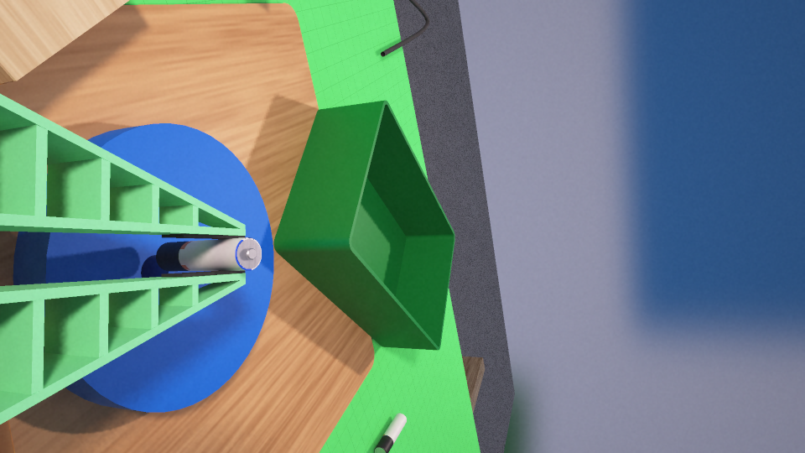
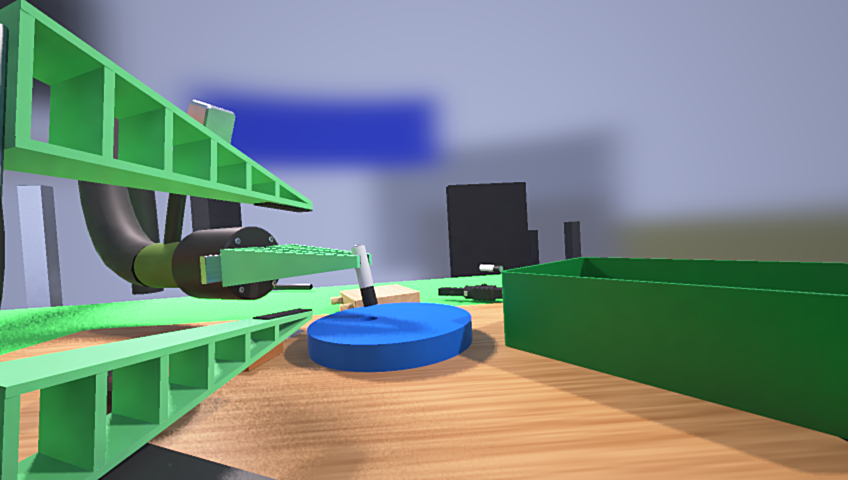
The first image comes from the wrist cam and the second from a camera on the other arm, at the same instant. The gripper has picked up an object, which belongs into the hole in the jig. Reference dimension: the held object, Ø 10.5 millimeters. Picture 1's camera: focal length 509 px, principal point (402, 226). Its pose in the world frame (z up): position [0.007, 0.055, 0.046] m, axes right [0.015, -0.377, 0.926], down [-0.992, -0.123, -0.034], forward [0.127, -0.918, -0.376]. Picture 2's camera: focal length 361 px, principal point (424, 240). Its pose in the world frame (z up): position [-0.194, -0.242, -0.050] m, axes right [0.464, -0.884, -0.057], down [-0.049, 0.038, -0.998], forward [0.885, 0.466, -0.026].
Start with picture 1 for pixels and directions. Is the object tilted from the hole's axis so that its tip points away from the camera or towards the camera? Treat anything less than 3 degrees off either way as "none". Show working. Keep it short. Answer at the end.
If it were straight, the object would be seen about 43° from end-on
It's seen about 32° from end-on
Its tail end leans 43 - 32 = 11° towards the camera, so its tip points away from the camera
=> away
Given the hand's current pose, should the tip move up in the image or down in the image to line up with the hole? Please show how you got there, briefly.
Tip at (169, 256), hole at (155, 271)
Gap along the axis ≈ 8.1 mm
Pushed straight in, it lands at (152, 257)
Its miss has a component of 14.8 px up in the image
Scale that way ≈ 2.71 px/mm
Offset = 14.8 / 2.71 = 5.5 mm
=> down
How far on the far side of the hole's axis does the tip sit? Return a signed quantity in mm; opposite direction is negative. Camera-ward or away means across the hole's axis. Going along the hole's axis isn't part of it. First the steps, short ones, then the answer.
Picture 1: tip at (169, 256), hole at (155, 271)
Picture 2: tip at (371, 305), hole at (369, 318)
Let g be the gap along the axis, d the offset away from picture 1's camera, and s the offset downward in picture 1
s ≈ -5.5 mm
In picture 1 it looks 4.4 mm out along the axis: 0.67 g + 0.74 d + 0.01 s = 4.4
In picture 2 it looks 9.1 mm out along the axis: 0.97 g - 0.13 d - 0.19 s = 9.1
Solving: g = 8.1 mm, d = -1.3 mm
=> -1.3
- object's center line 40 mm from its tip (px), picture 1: (241, 254)
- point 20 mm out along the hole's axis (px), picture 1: (196, 271)
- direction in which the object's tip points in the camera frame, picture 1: [-0.83, 0.05, 0.55]
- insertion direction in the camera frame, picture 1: [-0.93, 0.03, 0.38]
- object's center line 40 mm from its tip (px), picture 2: (358, 252)
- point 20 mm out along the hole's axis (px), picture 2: (367, 290)
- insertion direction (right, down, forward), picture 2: [0.06, 1.00, 0.03]
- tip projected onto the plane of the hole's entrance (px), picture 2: (371, 316)
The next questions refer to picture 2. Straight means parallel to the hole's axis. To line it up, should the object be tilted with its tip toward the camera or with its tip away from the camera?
Tilt it 7° with its tip away from the camera.
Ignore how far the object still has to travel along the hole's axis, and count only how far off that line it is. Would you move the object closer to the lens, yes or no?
Yes
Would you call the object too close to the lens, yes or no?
No
